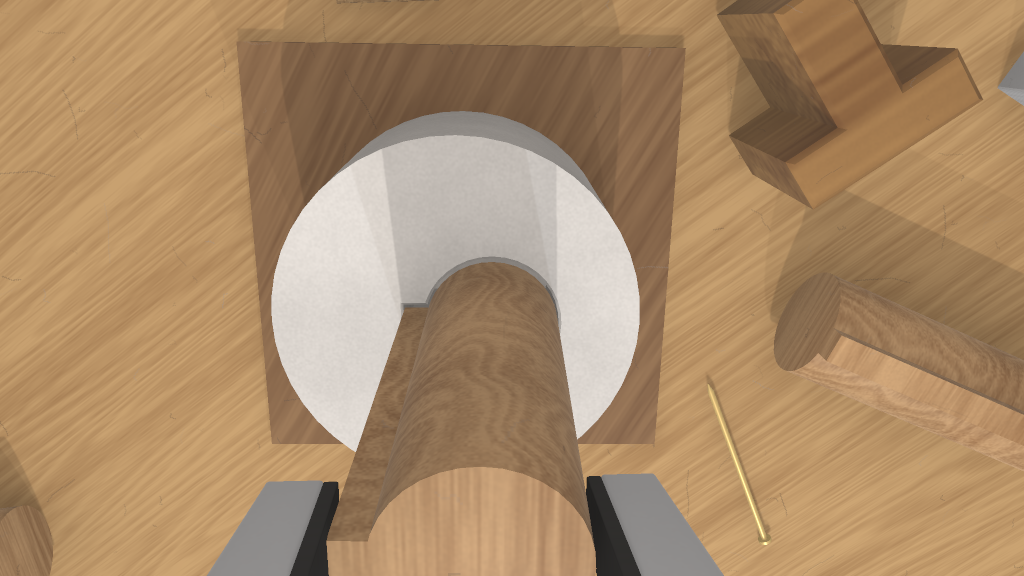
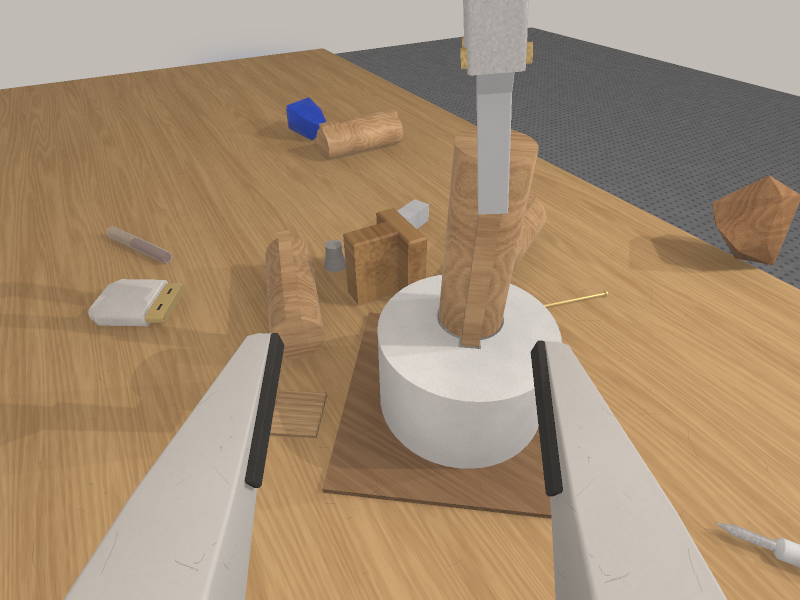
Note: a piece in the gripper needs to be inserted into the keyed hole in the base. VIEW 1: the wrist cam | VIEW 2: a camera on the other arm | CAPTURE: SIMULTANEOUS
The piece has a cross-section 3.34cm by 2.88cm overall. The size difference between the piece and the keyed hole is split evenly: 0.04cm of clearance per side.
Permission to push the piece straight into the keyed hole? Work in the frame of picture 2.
Yes. It's lined up and straight, so guide it straight in.
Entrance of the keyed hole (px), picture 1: (491, 323)
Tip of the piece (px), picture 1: (491, 324)
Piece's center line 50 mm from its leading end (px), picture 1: (486, 439)
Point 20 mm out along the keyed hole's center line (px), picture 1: (492, 359)
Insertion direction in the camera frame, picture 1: [-0.03, -0.31, 0.95]
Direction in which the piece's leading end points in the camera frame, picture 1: [-0.01, -0.33, 0.94]
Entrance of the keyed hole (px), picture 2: (470, 316)
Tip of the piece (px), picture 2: (470, 315)
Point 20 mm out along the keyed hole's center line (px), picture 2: (474, 282)
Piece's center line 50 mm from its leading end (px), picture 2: (484, 221)
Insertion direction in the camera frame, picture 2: [-0.01, 0.77, 0.64]
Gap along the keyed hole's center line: 0.001 m
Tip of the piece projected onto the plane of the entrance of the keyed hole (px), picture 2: (470, 316)
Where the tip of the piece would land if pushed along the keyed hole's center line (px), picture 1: (491, 323)
